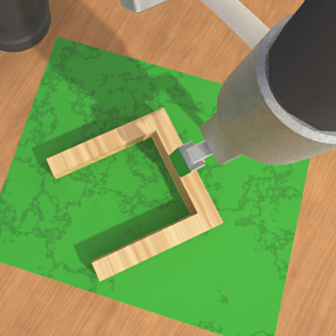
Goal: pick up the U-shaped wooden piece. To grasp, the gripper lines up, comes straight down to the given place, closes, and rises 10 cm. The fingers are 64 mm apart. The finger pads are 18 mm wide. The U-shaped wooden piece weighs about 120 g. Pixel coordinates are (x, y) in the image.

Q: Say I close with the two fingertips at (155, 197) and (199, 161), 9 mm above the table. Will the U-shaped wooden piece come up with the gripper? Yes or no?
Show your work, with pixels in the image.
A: Way in: clear.
The fingers overlap it by 19 mm from their tips.
Width at the pads: 23 mm
Once gripped, the pads press on it head-on.
Weight: about 120 g
Center of mass: (144, 185), 45 mm horizontally from the middle of where it's gripped
The pads can hold that.
Answer: Yes
